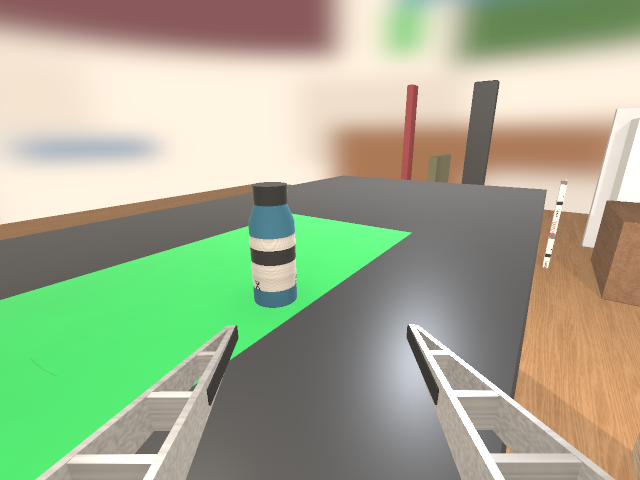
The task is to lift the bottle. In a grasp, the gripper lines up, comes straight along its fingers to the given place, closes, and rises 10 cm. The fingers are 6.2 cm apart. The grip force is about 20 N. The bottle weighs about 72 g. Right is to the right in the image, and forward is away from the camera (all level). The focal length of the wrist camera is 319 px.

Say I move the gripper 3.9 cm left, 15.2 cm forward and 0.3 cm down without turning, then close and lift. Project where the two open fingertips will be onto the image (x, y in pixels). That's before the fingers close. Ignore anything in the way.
(235, 228) and (310, 227)

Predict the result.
It's held firmly, and lifts cleanly.

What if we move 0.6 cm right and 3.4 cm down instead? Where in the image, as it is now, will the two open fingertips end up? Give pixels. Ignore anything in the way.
(260, 405) and (415, 404)

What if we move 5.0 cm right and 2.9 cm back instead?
(390, 389) and (611, 389)

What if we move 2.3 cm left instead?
(174, 332) and (342, 331)

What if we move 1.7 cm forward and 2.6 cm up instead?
(242, 249) and (400, 248)

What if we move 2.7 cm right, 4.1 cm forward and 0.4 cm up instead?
(312, 276) and (440, 275)

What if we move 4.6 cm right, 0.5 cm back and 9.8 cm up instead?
(379, 14) and (619, 12)
